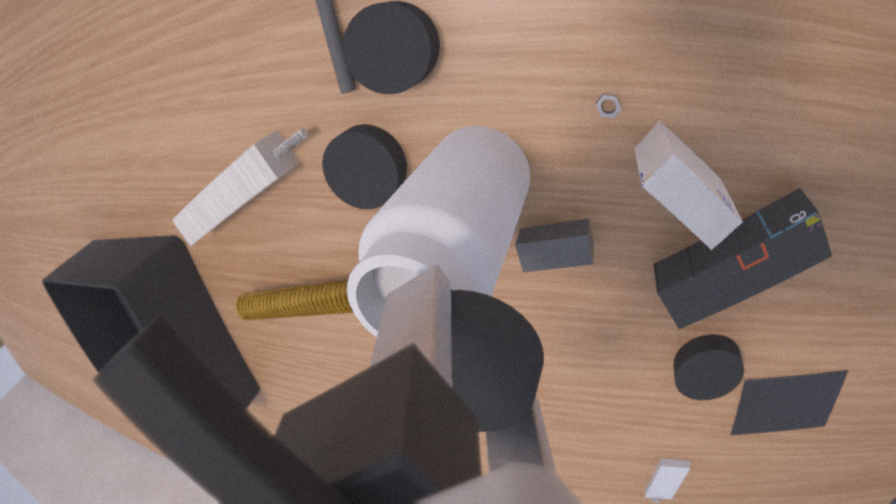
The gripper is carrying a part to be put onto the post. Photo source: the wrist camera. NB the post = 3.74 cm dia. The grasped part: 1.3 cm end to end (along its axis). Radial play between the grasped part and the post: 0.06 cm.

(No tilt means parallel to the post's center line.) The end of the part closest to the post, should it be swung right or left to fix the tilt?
It should be swung left.
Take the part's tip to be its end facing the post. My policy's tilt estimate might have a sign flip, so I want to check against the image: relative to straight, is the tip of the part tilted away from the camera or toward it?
The tip is tilted away from the camera.
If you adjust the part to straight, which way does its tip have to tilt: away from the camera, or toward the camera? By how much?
Toward the camera, 2 degrees
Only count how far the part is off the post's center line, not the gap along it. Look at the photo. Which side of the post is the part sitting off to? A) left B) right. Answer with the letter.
B
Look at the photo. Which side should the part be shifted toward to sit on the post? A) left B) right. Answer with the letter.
A
